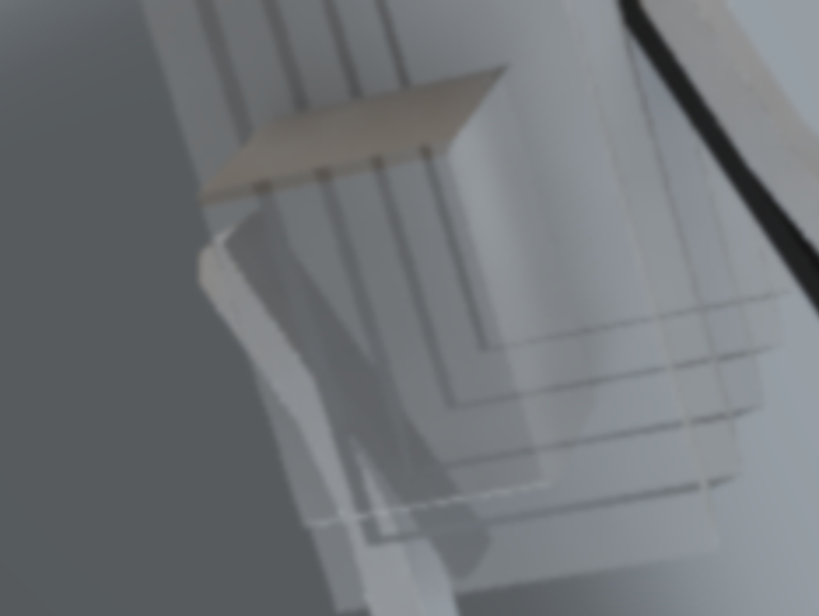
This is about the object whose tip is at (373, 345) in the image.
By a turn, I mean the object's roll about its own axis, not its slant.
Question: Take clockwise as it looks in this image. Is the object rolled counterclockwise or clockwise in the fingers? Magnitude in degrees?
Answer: clockwise, 19°
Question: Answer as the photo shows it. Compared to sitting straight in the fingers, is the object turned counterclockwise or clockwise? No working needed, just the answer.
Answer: clockwise
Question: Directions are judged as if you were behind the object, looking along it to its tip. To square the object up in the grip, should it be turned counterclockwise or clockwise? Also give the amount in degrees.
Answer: clockwise, 19°
